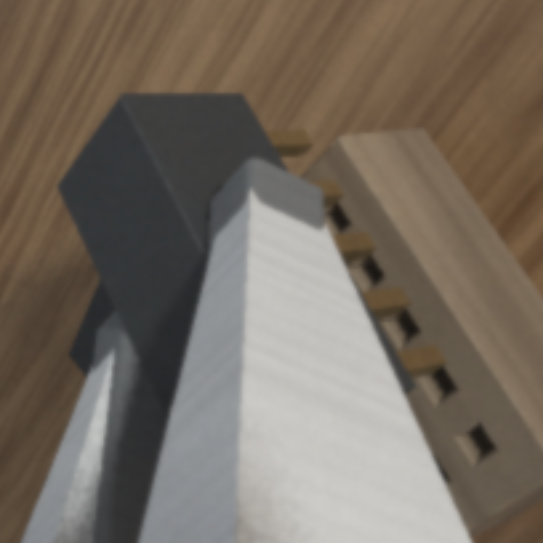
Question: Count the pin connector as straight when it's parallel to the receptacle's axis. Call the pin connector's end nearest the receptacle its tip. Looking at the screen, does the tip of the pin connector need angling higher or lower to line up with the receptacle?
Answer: Higher

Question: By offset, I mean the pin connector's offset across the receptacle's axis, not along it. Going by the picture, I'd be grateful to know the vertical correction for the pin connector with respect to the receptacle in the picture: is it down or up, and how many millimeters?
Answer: Down, 10.4 mm

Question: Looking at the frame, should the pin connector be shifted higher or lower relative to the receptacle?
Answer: Lower

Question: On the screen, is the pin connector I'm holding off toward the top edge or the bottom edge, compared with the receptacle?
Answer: top

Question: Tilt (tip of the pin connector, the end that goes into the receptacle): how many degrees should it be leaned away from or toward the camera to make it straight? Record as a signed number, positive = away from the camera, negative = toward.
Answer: 2.5°

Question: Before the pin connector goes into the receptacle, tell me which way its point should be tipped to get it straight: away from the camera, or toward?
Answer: Away
